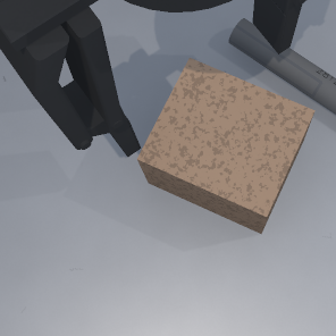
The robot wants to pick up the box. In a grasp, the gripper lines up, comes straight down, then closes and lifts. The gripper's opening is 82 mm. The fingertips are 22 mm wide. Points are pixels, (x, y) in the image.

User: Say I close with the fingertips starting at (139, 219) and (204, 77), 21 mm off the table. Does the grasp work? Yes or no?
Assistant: Yes
